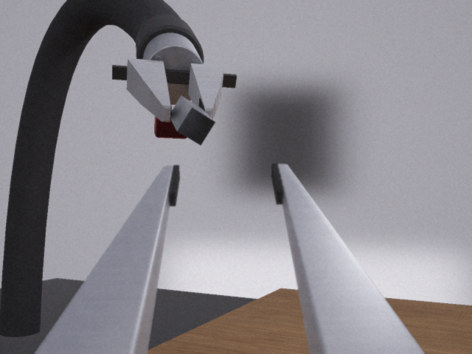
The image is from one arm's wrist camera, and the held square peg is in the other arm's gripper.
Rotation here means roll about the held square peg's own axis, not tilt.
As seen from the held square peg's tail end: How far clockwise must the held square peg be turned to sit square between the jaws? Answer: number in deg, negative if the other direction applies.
28

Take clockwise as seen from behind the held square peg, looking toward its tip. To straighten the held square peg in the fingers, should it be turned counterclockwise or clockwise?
Clockwise

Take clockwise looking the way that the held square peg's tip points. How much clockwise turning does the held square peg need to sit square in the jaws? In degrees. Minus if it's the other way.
28

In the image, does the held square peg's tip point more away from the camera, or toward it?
Toward

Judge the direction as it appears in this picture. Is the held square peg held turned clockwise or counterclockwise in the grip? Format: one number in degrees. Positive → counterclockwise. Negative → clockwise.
-28
